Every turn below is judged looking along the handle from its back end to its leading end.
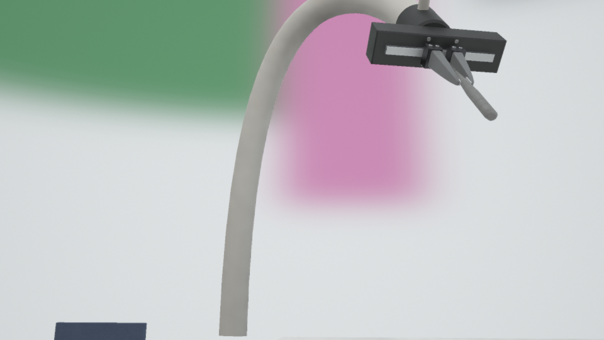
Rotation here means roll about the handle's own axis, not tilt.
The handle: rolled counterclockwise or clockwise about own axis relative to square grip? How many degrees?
counterclockwise, 29°
